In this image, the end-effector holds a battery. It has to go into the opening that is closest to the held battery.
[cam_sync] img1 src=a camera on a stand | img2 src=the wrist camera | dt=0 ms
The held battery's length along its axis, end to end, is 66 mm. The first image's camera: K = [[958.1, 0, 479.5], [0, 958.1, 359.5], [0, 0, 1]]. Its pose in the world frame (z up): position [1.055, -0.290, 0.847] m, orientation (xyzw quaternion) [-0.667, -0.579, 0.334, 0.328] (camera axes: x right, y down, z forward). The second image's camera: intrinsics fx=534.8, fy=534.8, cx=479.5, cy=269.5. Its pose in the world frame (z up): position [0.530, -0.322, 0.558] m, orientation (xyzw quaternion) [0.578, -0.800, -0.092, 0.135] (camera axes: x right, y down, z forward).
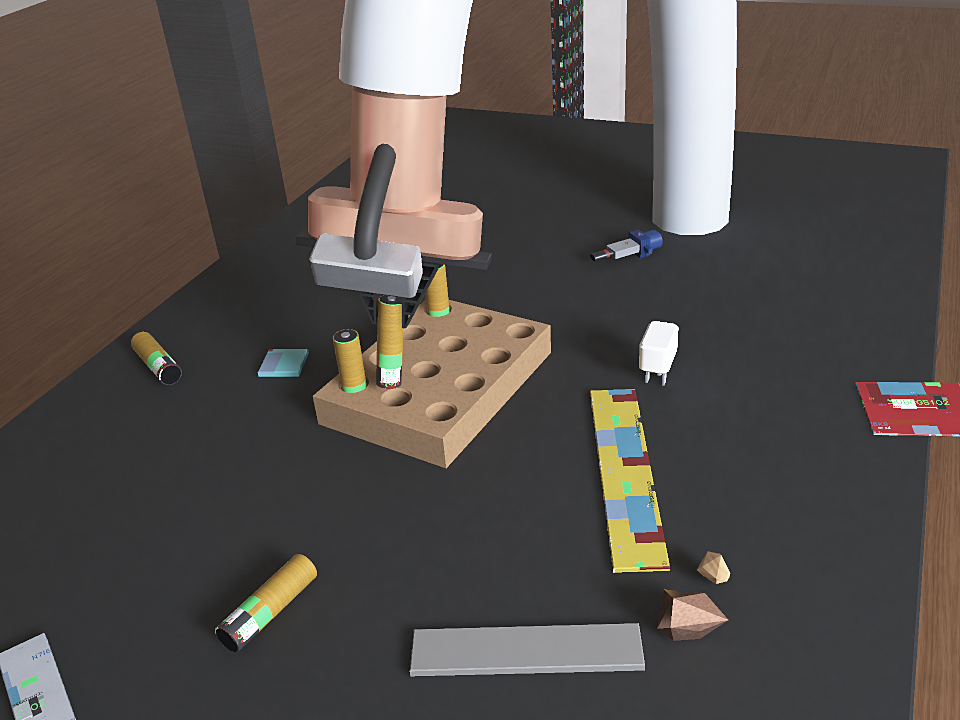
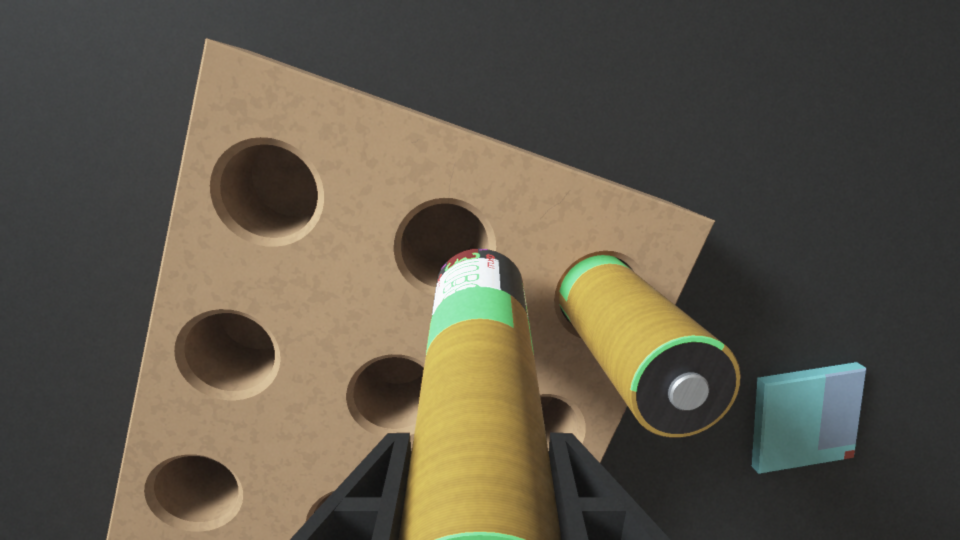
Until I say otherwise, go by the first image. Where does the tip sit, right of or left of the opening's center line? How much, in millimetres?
Left, 4 mm
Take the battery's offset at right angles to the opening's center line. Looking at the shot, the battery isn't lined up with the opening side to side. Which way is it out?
Left
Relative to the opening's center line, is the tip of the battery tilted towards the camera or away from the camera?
Towards
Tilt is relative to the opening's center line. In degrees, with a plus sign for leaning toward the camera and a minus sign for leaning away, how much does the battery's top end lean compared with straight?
-7°
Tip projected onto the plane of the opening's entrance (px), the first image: x=389, y=391
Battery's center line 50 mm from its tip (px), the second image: x=479, y=477
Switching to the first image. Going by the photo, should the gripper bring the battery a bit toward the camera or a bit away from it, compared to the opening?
A bit toward the camera, 9 mm.
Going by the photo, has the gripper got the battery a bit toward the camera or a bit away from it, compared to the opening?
A bit away from the camera, 9 mm.
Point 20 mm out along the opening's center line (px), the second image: x=450, y=277
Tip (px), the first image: x=388, y=383
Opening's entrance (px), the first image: x=396, y=397
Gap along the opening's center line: 7 mm
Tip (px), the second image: x=479, y=286
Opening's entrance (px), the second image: x=445, y=248
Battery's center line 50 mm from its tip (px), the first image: x=390, y=319
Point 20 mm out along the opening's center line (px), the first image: x=393, y=374
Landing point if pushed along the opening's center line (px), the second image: x=476, y=277
